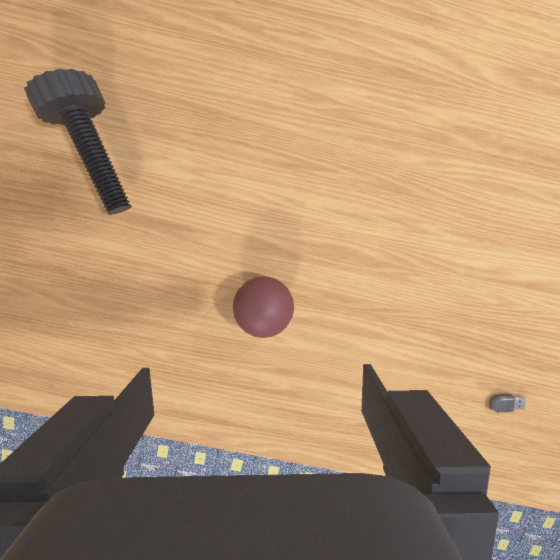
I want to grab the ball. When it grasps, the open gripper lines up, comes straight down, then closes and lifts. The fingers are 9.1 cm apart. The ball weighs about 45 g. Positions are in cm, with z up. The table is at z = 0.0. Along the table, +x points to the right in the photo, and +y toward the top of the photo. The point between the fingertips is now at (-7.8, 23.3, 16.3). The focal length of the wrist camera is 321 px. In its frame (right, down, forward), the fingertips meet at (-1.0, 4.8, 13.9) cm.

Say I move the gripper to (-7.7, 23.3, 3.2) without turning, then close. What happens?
It's held firmly, and lifts cleanly.
